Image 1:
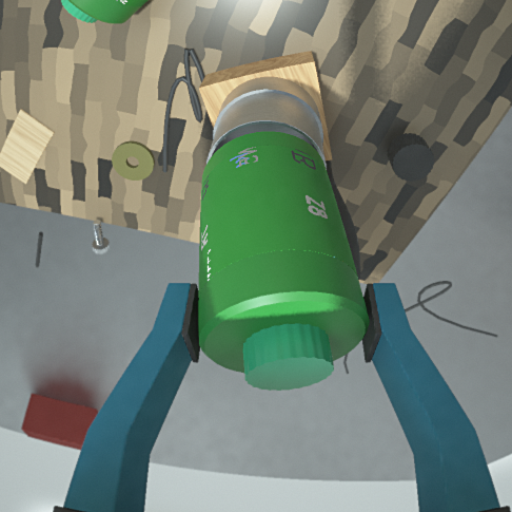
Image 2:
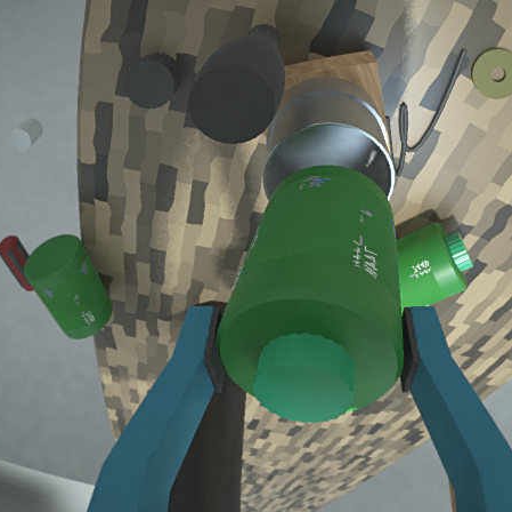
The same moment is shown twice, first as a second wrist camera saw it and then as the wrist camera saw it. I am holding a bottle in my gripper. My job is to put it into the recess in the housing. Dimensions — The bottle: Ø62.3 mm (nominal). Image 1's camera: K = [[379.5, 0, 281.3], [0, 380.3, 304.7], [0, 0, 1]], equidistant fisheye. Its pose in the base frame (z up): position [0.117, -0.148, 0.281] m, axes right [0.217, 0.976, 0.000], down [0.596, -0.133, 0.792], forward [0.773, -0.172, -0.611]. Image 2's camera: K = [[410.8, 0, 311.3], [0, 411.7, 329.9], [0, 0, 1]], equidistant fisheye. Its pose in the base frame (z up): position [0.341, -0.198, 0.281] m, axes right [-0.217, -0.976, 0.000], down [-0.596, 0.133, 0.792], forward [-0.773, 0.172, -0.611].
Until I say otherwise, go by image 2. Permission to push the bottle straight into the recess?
No. Swing the bottle's back end 6° right and 7° farther from the camera, pivoting on its leading end. Move the bottle 0.9 mm right and 9.6 mm closer to the camera. Then guide it straight in.
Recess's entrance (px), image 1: (265, 175)
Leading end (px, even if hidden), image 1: (264, 181)
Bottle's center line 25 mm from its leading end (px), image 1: (268, 215)
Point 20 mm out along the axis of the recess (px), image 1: (264, 195)
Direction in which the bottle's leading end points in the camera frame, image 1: [-0.11, -0.85, 0.52]
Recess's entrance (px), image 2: (329, 182)
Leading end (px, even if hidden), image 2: (329, 222)
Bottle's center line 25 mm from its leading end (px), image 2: (325, 251)
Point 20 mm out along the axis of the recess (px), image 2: (330, 204)
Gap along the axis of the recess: 20.8 mm
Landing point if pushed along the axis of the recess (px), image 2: (328, 198)
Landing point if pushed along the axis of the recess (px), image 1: (265, 160)
